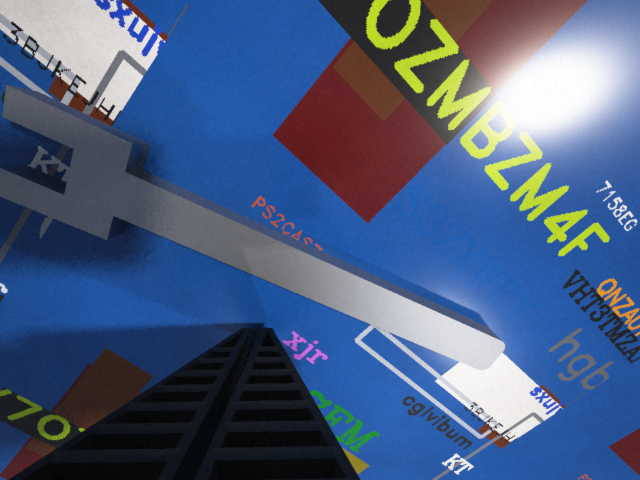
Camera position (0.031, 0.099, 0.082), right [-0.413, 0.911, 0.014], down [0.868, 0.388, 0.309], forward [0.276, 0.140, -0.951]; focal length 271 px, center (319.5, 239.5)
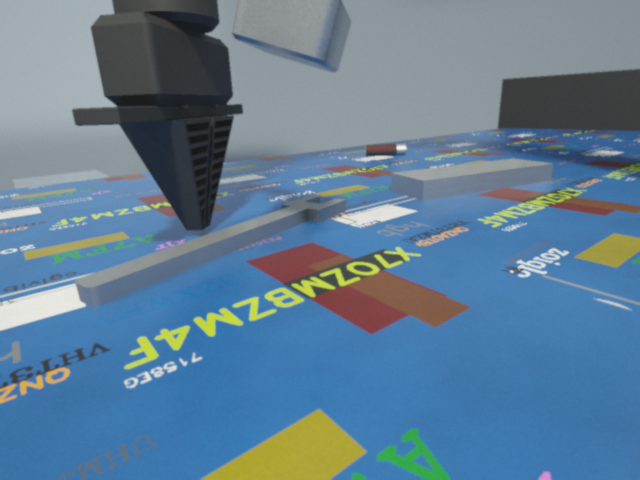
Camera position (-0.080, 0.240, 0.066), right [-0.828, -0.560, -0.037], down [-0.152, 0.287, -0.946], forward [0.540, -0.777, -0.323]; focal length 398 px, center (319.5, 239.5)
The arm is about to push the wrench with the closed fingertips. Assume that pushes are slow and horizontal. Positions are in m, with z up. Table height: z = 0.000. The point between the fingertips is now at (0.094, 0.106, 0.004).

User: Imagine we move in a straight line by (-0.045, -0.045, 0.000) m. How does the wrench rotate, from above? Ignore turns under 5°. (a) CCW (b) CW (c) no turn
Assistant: b
